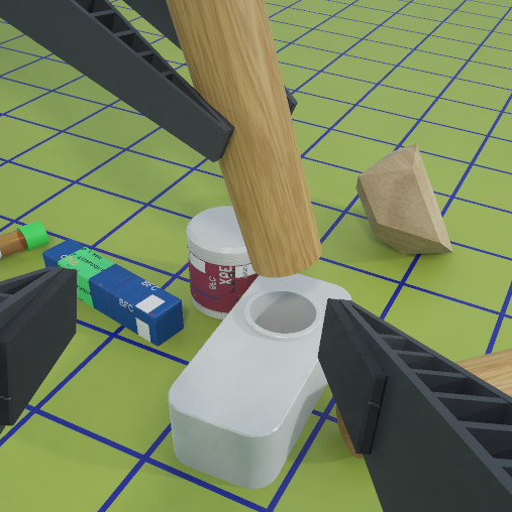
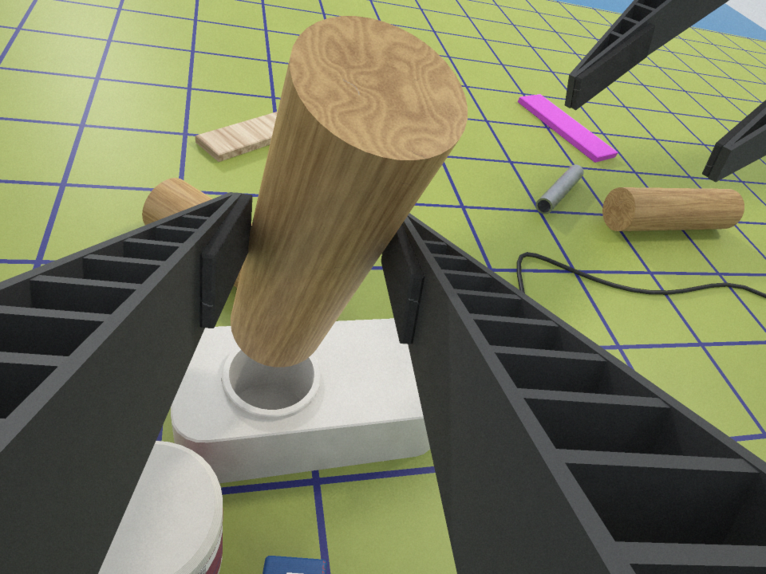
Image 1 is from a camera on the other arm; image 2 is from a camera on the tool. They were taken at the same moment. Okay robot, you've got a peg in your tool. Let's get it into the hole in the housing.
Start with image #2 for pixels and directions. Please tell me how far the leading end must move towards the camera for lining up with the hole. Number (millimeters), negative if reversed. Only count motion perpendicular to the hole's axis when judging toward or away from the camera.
0.0
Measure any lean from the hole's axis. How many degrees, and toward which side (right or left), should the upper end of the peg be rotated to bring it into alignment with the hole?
6.6° to the left
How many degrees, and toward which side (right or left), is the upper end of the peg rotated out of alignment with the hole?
6.6° to the right
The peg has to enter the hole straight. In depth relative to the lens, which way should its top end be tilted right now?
Away from the lens
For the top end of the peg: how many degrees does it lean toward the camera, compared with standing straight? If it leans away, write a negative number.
+16.2°
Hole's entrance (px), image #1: (283, 311)
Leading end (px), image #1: (286, 257)
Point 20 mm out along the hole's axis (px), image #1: (285, 273)
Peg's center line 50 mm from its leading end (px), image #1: (253, 136)
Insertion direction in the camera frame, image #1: [-0.05, 0.70, 0.71]
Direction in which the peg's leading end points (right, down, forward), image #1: [0.24, 0.72, 0.65]
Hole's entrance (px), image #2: (272, 372)
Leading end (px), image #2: (278, 322)
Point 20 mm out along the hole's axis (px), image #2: (276, 338)
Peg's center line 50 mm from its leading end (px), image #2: (313, 243)
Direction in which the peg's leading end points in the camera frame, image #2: [-0.33, 0.42, 0.84]
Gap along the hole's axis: 28.2 mm
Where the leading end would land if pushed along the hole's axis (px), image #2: (272, 372)
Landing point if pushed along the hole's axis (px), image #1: (283, 311)
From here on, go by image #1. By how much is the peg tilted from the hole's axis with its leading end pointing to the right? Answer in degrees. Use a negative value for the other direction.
17.2
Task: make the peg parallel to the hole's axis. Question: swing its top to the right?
Yes
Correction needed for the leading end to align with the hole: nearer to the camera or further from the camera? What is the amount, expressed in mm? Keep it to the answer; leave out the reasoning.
0.0 mm
